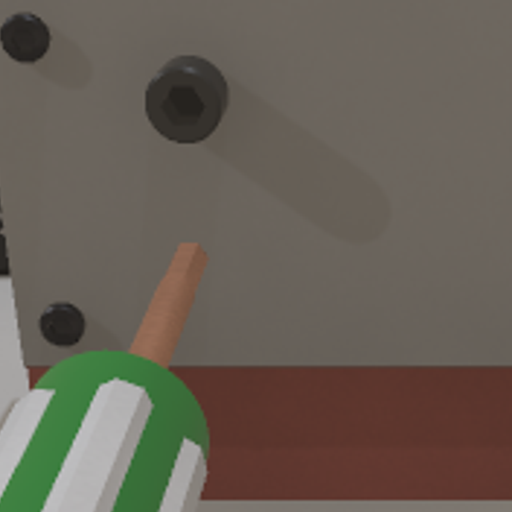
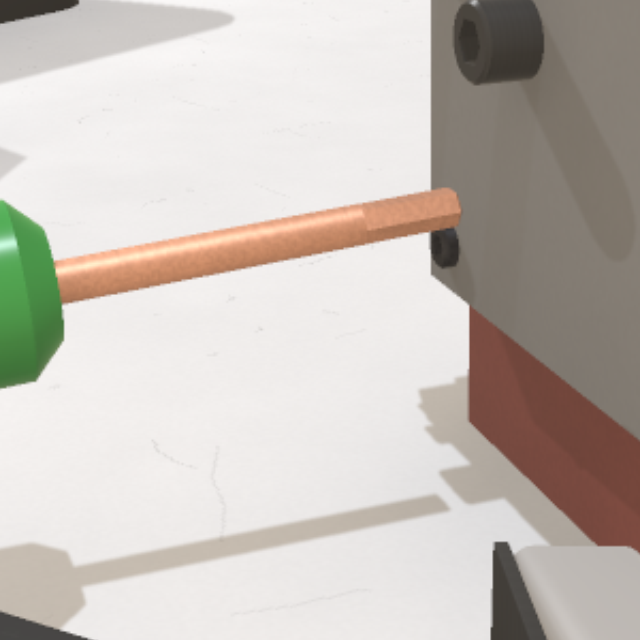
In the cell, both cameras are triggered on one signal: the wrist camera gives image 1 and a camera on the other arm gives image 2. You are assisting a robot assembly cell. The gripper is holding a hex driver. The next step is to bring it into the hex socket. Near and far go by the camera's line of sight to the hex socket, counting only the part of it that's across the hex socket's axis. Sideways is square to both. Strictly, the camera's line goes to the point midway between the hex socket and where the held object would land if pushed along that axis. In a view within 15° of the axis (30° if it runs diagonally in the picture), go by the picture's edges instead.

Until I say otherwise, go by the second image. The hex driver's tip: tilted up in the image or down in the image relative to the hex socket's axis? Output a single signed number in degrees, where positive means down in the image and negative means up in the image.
-3

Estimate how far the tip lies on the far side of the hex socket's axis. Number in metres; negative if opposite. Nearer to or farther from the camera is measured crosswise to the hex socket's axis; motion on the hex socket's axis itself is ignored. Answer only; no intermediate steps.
0.0046

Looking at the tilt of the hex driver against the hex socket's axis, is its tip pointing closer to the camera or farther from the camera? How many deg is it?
1 deg closer

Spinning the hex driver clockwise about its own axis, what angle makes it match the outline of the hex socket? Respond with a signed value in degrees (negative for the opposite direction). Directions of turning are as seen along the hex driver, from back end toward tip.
0

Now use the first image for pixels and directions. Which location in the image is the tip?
(191, 257)

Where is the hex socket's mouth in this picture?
(182, 106)

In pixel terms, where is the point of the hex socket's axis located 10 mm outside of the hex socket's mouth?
(166, 129)

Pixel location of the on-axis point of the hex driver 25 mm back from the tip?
(151, 352)

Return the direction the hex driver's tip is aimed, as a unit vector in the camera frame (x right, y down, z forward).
[0.00, -0.53, 0.85]

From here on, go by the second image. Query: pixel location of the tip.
(454, 206)

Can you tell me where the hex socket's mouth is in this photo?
(469, 42)

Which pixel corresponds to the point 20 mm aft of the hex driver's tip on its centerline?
(260, 243)

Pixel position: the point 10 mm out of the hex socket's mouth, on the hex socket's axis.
(370, 51)

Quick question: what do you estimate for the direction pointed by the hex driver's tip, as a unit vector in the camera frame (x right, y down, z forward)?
[0.94, -0.17, 0.30]

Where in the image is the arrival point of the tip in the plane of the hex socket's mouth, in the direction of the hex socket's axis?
(466, 204)

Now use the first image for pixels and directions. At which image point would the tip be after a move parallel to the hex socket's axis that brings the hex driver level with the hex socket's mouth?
(193, 253)
